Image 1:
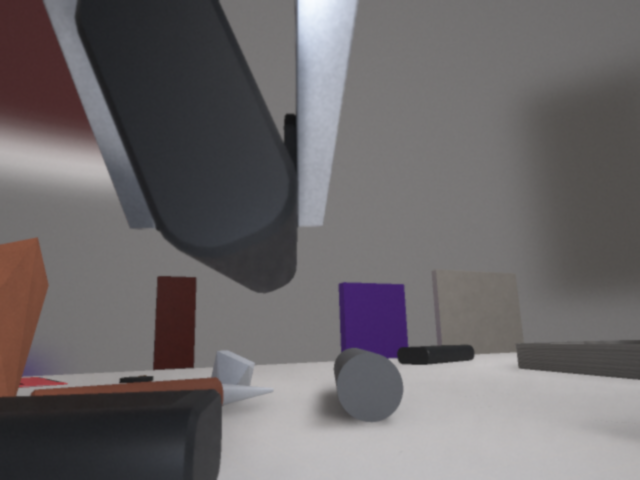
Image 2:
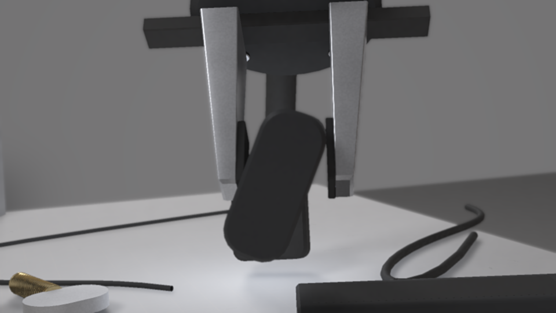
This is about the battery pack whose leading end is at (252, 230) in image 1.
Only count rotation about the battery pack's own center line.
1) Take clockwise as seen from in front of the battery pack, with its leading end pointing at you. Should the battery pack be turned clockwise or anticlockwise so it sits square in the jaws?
anticlockwise

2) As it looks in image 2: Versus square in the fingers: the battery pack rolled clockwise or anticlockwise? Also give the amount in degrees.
23° clockwise

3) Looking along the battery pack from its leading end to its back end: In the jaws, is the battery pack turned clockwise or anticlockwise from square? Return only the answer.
clockwise

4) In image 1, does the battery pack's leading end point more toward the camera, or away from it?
away

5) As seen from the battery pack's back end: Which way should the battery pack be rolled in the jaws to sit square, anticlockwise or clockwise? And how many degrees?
23° clockwise
